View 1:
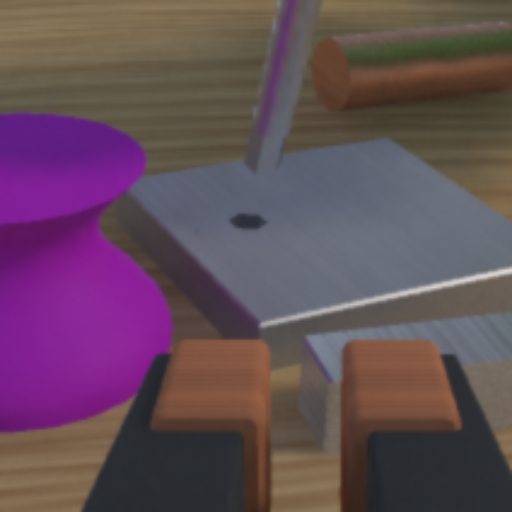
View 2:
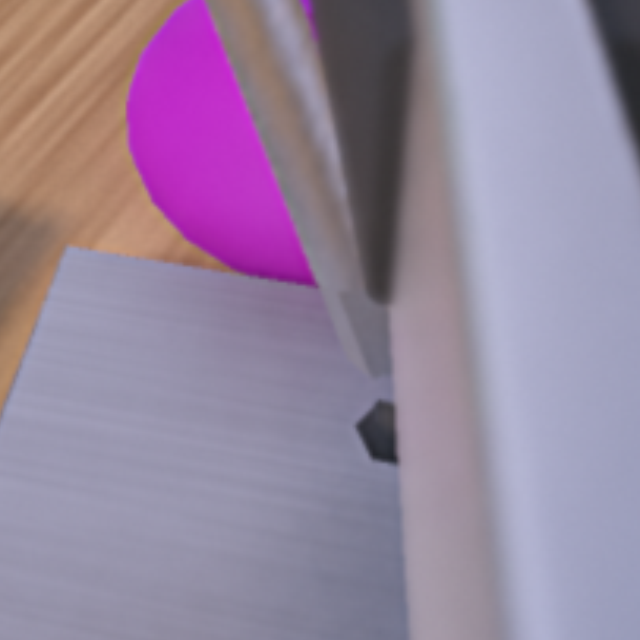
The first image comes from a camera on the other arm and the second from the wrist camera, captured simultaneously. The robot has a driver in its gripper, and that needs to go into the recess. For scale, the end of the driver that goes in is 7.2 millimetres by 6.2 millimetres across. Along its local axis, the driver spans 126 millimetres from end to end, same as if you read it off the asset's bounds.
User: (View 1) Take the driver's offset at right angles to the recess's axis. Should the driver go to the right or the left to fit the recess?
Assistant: It should go to the left.

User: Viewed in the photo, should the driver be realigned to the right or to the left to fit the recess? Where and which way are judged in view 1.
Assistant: Left

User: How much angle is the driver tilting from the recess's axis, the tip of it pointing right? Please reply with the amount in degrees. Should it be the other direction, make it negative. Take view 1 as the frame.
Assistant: -7.3

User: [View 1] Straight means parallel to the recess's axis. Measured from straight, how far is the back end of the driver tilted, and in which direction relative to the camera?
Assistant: 19.6°, toward the camera

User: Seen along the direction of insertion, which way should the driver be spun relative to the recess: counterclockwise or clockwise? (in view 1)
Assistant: It should be spun clockwise.

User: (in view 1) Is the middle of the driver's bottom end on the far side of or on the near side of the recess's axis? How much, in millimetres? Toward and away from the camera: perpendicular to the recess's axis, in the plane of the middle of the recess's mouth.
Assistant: 0 mm

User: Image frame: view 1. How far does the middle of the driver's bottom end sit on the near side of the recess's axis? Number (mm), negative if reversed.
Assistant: 0
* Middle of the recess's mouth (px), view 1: (247, 221)
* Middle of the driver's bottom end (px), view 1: (262, 164)
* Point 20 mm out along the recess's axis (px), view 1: (252, 124)
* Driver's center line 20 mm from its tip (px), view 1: (280, 83)
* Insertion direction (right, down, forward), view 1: [-0.08, 0.81, 0.58]
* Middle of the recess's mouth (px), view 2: (396, 433)
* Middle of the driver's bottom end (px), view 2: (388, 351)
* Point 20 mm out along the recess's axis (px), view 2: (410, 271)
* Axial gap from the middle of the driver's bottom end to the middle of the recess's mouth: 12 mm
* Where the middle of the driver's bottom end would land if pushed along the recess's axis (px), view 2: (380, 447)
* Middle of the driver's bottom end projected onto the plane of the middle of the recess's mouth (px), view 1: (259, 222)
